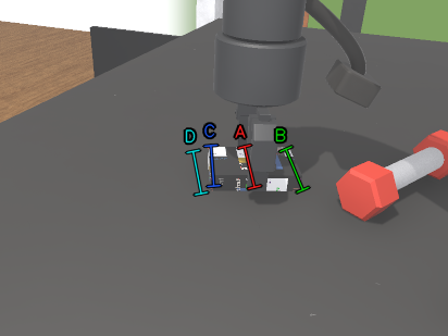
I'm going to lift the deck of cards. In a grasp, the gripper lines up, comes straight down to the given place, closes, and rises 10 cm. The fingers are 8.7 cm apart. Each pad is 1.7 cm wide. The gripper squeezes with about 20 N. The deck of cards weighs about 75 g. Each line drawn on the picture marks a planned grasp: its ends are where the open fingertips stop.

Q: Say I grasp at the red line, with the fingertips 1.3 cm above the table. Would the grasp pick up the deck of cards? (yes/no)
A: yes
